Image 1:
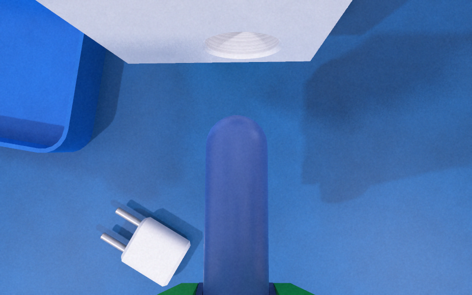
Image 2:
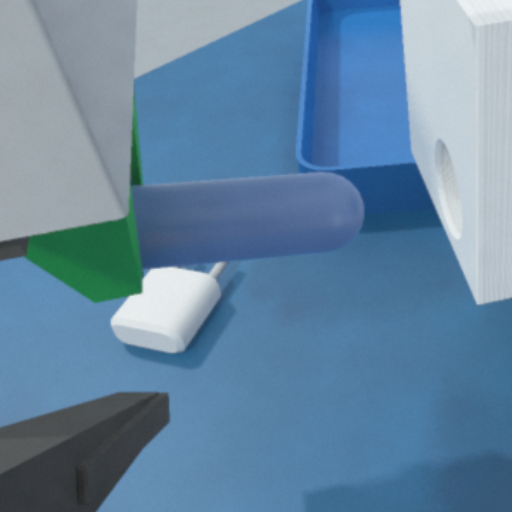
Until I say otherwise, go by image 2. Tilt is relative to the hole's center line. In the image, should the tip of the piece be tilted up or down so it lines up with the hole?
up

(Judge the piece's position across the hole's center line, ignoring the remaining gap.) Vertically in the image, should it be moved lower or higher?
Higher

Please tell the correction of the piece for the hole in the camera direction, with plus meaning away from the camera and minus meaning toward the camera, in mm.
-3.4 mm

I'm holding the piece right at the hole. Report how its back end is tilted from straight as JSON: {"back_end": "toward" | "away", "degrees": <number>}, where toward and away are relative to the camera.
{"back_end": "toward", "degrees": 5}

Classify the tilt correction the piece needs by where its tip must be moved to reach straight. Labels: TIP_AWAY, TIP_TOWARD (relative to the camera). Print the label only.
TIP_TOWARD

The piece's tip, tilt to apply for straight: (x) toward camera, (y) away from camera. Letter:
x
